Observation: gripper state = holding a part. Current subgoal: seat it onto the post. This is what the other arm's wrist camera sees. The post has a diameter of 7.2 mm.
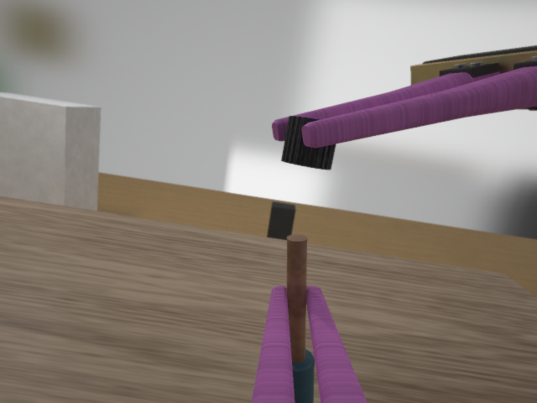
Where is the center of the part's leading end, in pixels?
(305, 165)
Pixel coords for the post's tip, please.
(297, 237)
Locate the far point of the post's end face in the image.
(297, 234)
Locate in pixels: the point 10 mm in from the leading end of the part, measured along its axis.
(311, 134)
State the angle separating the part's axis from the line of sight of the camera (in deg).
87°
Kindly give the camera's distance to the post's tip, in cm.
13.3 cm
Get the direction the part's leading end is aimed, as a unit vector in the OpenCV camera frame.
[-0.17, 0.97, 0.17]
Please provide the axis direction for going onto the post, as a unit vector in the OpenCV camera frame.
[0.01, 0.97, 0.25]
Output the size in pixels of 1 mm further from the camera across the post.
1.0
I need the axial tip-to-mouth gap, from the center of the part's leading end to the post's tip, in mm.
26.2 mm
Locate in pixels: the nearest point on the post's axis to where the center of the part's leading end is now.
(297, 163)
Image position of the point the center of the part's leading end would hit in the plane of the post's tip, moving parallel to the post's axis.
(304, 241)
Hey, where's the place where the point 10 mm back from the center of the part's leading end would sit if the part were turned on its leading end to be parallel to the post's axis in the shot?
(306, 134)
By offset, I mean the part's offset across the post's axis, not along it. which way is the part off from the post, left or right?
right
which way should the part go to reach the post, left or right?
left
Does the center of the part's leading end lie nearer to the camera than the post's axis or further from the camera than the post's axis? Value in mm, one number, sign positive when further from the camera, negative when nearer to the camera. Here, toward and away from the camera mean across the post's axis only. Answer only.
-3.1
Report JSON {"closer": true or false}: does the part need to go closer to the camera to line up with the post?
{"closer": false}
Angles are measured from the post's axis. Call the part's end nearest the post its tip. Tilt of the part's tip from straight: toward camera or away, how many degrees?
Toward, 5°
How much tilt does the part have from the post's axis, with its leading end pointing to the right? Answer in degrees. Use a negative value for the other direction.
-10
